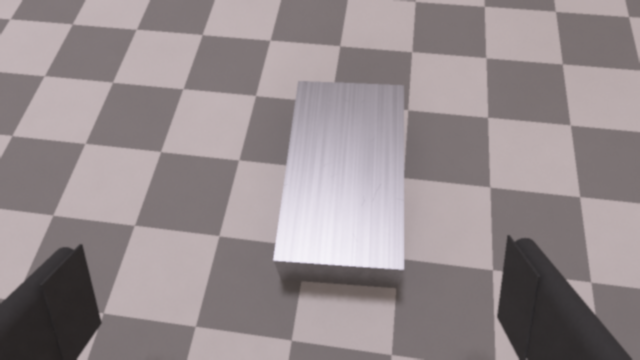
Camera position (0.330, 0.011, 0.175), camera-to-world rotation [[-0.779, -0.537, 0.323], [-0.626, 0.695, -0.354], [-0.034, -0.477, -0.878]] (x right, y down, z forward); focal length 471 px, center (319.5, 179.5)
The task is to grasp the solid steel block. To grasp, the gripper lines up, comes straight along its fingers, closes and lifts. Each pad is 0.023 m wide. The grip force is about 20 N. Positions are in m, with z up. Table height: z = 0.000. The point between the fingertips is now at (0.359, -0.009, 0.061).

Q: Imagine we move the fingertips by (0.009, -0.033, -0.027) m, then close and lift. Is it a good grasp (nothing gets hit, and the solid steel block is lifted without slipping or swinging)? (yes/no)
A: no

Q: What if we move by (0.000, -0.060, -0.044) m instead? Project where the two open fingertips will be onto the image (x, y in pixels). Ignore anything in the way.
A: (272, 195) and (544, 189)

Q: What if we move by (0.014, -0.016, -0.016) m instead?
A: (130, 229) and (469, 222)

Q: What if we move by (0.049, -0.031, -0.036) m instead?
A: (121, 167) and (392, 160)

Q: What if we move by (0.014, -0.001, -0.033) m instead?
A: (116, 284) and (433, 278)

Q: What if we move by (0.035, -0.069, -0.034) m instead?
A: (218, 116) and (481, 109)
